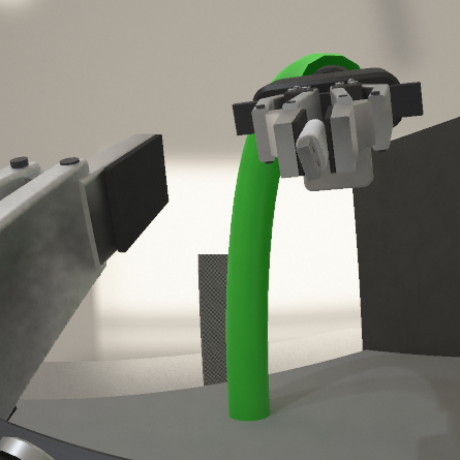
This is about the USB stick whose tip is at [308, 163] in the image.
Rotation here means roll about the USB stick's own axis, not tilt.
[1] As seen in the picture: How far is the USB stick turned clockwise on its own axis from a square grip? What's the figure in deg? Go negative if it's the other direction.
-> -12.2
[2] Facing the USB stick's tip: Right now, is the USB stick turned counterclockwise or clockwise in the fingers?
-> Counterclockwise
